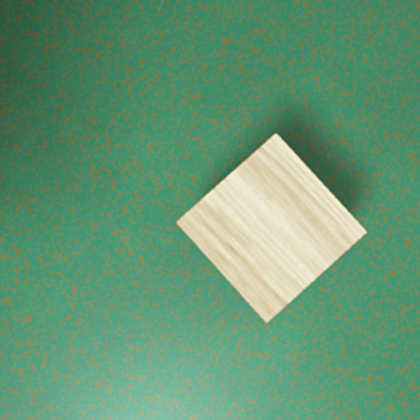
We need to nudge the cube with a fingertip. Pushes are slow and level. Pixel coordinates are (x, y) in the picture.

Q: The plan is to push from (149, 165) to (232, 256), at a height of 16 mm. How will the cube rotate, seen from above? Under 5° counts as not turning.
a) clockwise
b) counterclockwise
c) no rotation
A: b
